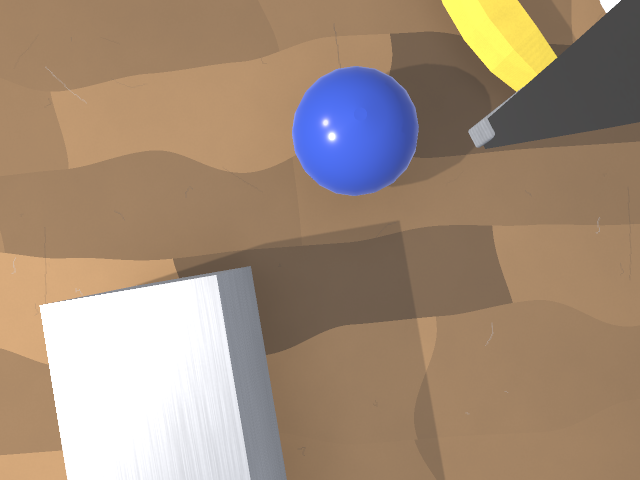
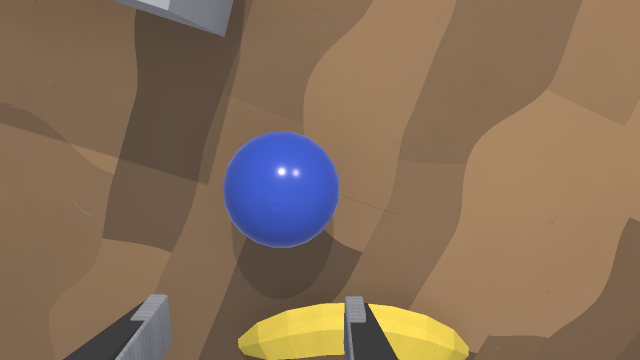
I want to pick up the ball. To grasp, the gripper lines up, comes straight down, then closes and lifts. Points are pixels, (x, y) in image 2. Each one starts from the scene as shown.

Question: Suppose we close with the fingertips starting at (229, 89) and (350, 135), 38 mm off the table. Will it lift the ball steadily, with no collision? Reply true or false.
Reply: false

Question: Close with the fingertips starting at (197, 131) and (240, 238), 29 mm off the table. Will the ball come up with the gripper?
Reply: No
